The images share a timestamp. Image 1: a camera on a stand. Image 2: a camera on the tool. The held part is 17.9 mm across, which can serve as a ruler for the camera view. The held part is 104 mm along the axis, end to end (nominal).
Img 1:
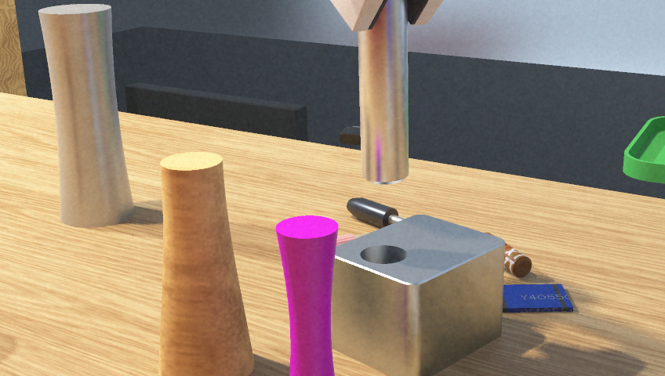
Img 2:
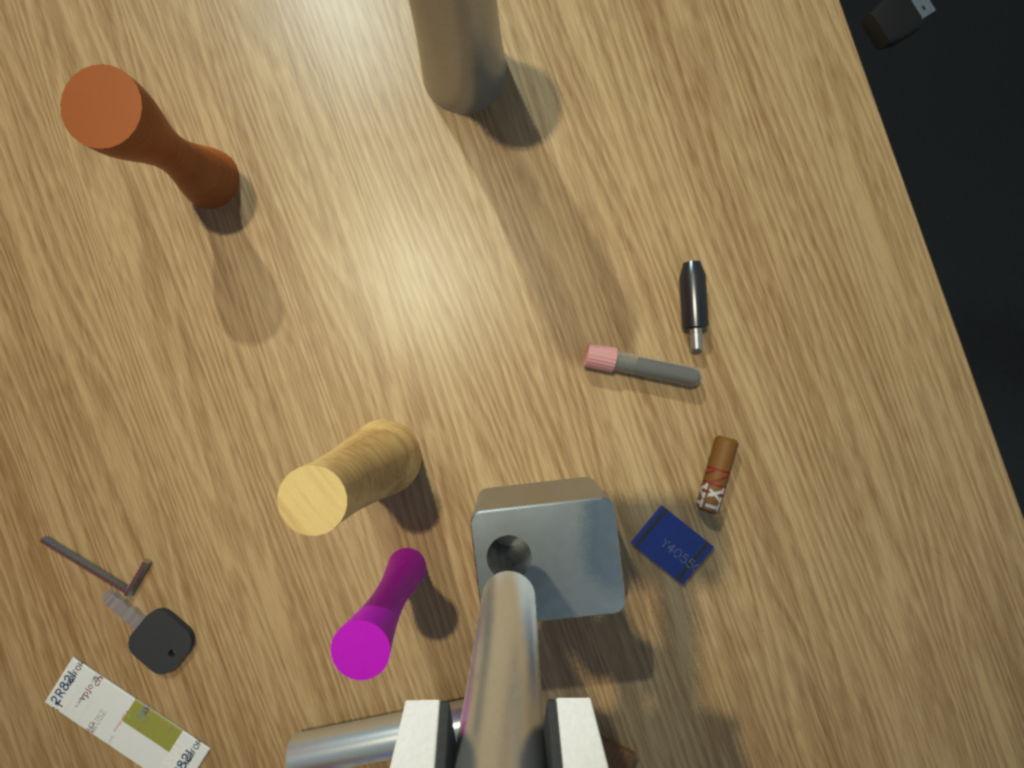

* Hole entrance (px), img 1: (383,254)
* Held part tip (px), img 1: (385,177)
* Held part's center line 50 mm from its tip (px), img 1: (382,47)
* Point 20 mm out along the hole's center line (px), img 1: (383,206)
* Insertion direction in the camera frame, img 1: [0.02, 0.94, 0.33]
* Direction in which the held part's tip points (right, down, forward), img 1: [0.03, 0.94, 0.34]
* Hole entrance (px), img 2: (509,557)
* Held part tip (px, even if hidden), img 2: (508,595)
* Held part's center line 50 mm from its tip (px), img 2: (503,692)
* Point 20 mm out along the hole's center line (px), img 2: (508,578)
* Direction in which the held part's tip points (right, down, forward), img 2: [0.05, -0.01, 1.00]
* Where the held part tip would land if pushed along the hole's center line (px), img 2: (509,559)
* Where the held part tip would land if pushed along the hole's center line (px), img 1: (385,254)
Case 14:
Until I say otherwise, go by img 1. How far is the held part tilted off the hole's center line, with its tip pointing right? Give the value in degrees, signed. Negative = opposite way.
+1
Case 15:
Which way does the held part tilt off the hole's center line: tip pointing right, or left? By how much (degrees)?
Right, 1 degree
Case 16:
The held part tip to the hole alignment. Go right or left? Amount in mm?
Left, 0.7 mm
